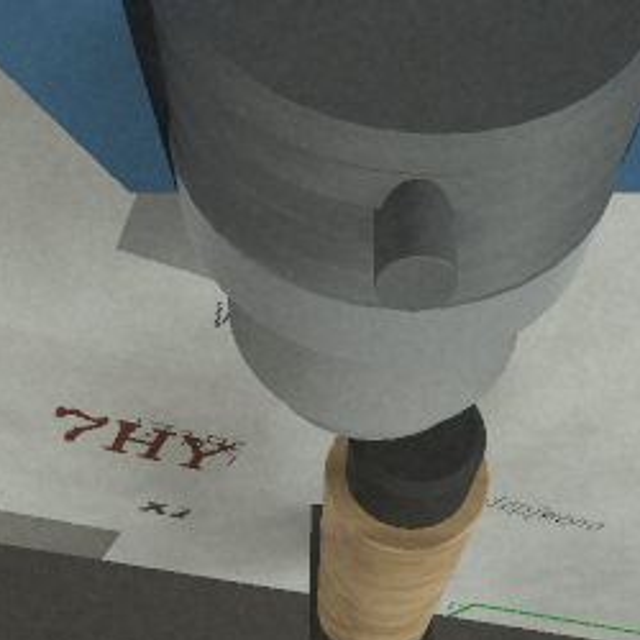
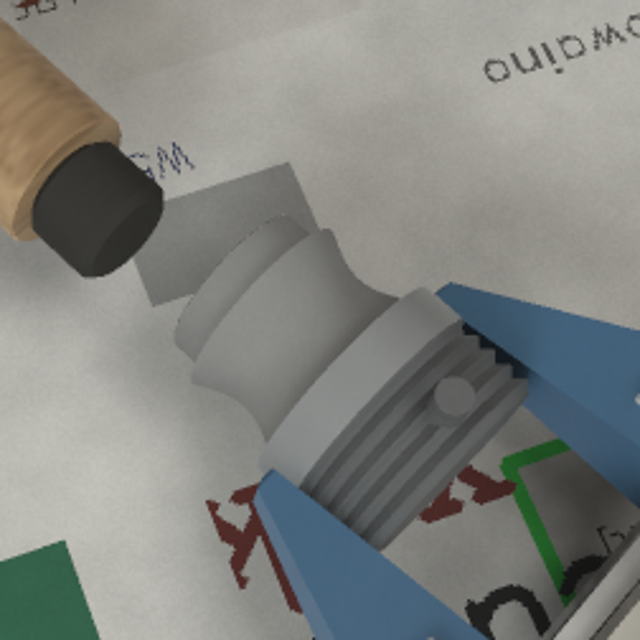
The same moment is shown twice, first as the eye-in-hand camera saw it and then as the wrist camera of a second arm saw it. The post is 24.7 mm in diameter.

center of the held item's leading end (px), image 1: (371, 338)
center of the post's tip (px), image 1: (419, 429)
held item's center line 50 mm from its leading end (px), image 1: (406, 38)
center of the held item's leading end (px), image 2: (232, 281)
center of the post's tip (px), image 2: (128, 238)
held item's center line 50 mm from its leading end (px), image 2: (411, 443)
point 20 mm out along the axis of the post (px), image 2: (197, 302)
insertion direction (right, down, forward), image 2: [-0.70, -0.68, 0.21]
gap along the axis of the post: 20.7 mm
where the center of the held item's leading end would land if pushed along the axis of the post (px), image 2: (162, 217)
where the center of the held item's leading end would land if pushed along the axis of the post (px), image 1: (362, 407)

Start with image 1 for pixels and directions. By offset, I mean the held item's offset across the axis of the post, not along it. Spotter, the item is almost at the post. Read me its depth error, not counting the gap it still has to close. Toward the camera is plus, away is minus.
-2.0 mm

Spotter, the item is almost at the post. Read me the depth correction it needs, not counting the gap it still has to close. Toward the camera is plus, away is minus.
+2.0 mm

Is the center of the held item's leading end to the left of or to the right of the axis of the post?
left

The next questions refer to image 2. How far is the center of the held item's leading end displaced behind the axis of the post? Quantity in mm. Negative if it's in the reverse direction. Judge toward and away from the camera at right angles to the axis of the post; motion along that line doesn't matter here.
7.3

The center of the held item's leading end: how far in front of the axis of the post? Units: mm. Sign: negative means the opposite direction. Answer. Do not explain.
-7.3
